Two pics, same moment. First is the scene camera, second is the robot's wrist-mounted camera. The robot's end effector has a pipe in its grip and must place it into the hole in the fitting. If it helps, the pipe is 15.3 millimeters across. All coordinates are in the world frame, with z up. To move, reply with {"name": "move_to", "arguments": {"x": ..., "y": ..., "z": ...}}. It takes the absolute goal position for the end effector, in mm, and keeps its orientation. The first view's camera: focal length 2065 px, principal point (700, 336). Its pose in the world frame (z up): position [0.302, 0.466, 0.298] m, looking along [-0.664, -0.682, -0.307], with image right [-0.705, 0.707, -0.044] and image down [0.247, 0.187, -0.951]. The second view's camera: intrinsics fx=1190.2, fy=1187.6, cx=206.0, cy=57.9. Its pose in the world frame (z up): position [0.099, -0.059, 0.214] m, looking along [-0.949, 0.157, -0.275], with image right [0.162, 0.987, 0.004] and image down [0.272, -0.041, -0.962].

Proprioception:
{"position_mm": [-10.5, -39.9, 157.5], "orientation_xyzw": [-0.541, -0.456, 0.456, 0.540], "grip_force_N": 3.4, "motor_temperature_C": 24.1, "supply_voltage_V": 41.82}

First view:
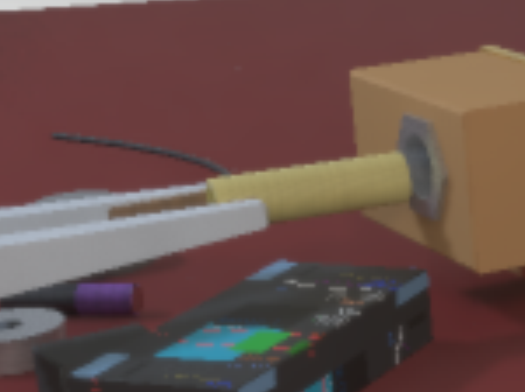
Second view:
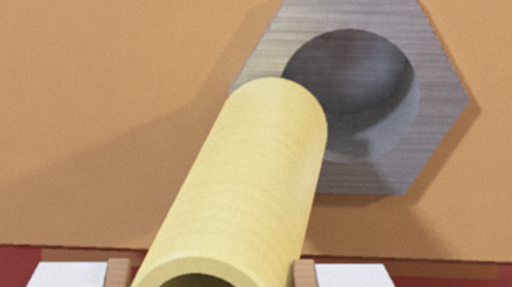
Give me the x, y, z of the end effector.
[-10.5, -39.9, 157.5]
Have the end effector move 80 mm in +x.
{"name": "move_to", "arguments": {"x": 69.5, "y": -39.9, "z": 157.5}}
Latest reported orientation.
[-0.541, -0.456, 0.456, 0.540]
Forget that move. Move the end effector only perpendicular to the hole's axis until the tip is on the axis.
{"name": "move_to", "arguments": {"x": -8.1, "y": -29.8, "z": 162.3}}
